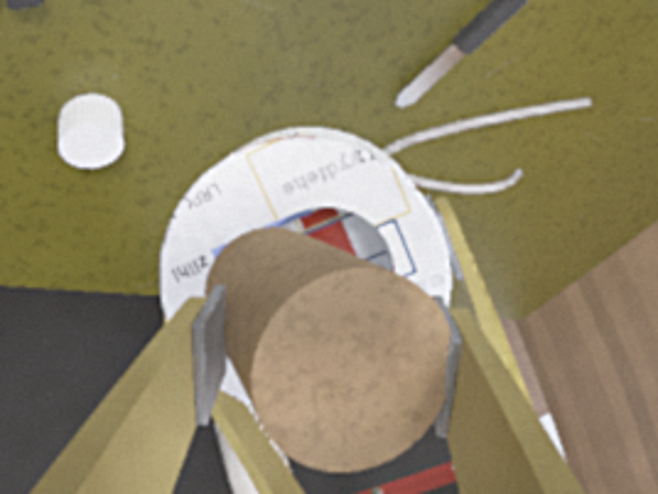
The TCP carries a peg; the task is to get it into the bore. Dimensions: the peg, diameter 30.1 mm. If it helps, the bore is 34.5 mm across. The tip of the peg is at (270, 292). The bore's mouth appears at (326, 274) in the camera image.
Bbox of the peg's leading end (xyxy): [204, 226, 333, 356]
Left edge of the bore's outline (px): (257, 262)
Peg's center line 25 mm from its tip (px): (298, 318)
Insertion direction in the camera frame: [0.10, -0.35, 0.93]
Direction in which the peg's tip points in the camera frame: [-0.21, -0.22, 0.95]
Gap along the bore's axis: 15 mm
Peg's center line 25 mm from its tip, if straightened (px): (256, 335)
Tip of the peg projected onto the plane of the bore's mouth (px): (276, 273)
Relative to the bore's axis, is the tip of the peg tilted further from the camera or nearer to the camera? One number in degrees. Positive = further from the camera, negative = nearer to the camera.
+11
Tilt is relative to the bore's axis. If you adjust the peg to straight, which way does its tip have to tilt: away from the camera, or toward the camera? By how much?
Toward the camera, 11 degrees
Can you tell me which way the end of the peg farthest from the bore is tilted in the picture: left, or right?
Right
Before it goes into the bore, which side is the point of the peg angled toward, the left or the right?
It's angled toward the left.
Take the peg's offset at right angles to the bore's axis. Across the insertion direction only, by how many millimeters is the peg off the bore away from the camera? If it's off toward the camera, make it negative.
+2 mm
